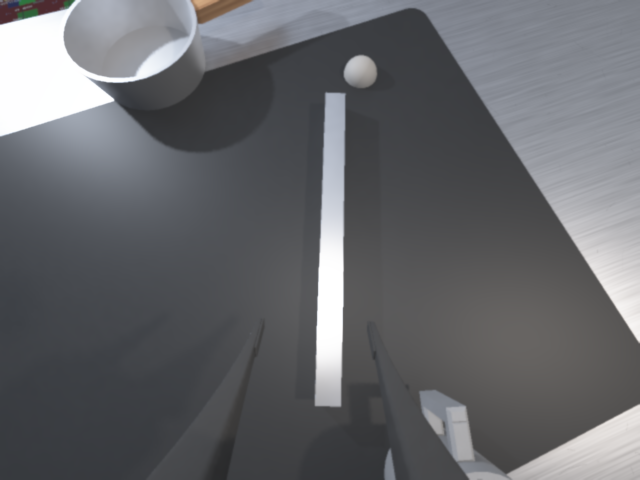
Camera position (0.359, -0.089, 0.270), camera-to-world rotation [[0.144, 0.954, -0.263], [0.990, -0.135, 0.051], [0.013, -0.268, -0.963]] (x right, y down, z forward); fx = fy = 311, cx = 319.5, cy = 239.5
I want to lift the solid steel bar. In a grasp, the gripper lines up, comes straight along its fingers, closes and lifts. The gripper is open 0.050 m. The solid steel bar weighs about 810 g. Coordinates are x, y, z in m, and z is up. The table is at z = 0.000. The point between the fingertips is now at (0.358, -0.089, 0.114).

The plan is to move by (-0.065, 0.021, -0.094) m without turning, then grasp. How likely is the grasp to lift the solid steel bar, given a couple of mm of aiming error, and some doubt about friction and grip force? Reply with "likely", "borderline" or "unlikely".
likely
